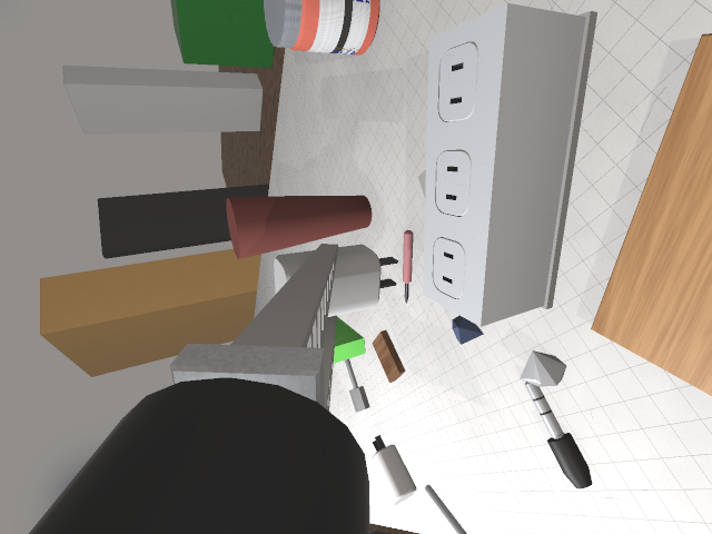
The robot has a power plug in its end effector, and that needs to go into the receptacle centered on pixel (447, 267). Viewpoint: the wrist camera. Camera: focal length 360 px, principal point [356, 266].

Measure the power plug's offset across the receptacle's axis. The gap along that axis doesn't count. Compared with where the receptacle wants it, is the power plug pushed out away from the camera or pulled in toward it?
Pushed out
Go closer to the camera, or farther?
Closer.
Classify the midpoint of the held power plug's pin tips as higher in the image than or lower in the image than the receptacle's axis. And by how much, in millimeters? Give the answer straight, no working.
higher, 4.4 mm
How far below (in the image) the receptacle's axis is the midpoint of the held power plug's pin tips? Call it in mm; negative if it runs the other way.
-4.4
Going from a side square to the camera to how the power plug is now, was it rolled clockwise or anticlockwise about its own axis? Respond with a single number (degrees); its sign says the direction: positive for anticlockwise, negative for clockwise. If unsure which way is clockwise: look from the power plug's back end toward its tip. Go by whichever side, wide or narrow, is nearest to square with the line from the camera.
-26
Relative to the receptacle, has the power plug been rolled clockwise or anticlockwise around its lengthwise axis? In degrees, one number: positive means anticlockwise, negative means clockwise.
-4
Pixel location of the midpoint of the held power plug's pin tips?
[394, 270]
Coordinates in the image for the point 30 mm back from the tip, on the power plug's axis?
[343, 279]
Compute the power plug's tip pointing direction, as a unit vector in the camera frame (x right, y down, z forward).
[0.90, -0.14, 0.42]
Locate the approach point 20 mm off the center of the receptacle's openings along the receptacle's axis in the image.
[414, 275]
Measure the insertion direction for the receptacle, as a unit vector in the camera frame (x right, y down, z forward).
[0.89, -0.18, 0.42]
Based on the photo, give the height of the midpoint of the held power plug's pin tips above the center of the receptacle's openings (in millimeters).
17.1 mm
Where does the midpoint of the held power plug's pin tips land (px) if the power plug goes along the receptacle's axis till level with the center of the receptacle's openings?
[420, 265]
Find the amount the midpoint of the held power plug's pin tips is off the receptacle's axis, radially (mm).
22.7 mm
